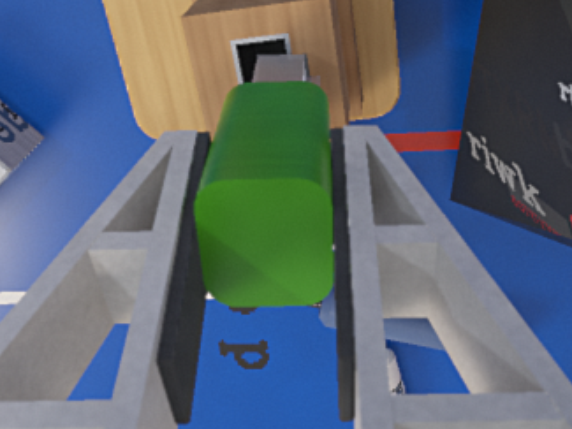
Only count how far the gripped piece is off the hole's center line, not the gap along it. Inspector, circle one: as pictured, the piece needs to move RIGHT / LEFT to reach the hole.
Left

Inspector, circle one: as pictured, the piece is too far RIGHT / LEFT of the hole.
Right

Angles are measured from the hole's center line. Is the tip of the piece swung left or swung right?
It's swung left.

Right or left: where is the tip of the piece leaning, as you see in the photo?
left

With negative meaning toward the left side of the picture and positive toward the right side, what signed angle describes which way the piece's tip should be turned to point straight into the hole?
+4°

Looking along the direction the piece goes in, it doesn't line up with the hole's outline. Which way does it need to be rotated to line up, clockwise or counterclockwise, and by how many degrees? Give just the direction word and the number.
counterclockwise 7

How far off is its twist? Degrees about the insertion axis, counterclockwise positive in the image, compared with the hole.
-7
